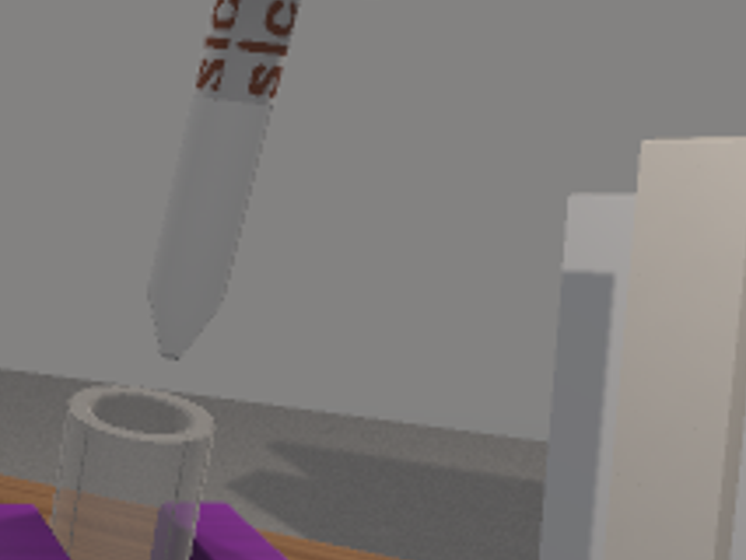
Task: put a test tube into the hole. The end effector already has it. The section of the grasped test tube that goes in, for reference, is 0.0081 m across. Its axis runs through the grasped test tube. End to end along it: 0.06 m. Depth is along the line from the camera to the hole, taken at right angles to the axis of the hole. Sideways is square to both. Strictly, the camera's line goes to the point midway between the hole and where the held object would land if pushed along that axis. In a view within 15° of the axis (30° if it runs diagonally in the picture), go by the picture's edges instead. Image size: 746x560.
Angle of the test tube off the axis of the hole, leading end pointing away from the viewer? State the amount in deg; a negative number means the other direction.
-8
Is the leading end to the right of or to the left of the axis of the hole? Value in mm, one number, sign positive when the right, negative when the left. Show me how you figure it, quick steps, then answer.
Leading end at (170, 357), hole at (140, 412)
Gap along the axis ≈ 7.6 mm
Pushed straight in, it lands at (159, 416)
Its miss has a component of 19.5 px to the right
Scale that way ≈ 9.16 px/mm
Offset = 19.5 / 9.16 = 2.1 mm
=> +2.1
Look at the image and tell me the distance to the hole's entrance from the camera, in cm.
16.2 cm
